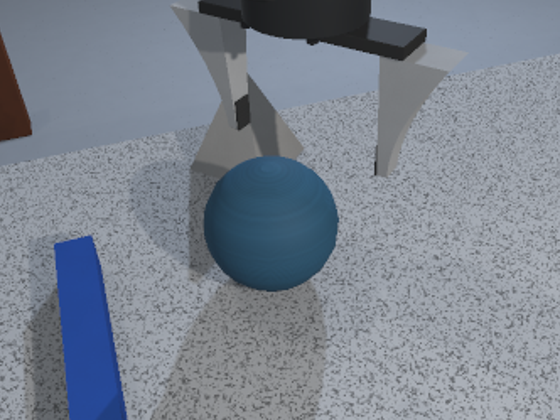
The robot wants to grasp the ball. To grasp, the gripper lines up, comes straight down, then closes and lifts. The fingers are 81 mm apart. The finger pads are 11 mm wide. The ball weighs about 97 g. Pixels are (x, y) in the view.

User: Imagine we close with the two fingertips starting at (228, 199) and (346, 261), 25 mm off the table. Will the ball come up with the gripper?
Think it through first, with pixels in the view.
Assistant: Way in: clear.
The fingers overlap it by 43 mm from their tips.
Width at the pads: 67 mm
Once gripped, the pads press on it about 10° from head-on.
Weight: about 97 g
Center of mass: (271, 223), 8 mm horizontally from the middle of where it's gripped
The pads can hold that.
Answer: Yes
